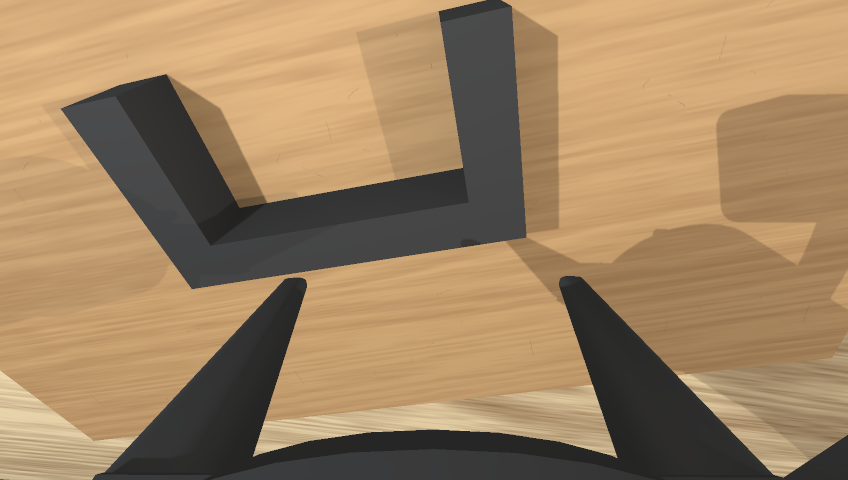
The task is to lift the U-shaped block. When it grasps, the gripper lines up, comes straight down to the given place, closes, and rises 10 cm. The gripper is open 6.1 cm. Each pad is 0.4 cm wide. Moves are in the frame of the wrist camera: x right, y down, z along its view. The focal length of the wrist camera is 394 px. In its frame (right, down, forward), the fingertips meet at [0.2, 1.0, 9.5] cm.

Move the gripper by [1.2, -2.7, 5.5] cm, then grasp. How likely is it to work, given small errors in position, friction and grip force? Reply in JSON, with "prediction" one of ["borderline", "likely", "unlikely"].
{"prediction": "unlikely"}

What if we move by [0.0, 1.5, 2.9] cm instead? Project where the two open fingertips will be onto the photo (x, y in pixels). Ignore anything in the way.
[334, 321] and [527, 320]

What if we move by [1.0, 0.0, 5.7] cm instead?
[375, 267] and [533, 266]
